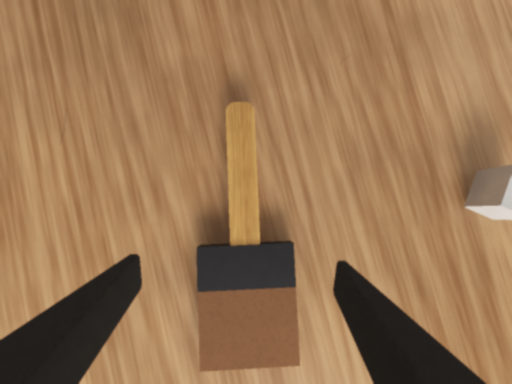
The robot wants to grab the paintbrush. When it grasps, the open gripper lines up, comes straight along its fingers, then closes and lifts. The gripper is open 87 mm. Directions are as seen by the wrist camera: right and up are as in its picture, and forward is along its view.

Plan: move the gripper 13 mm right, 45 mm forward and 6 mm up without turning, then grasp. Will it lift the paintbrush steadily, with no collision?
Yes
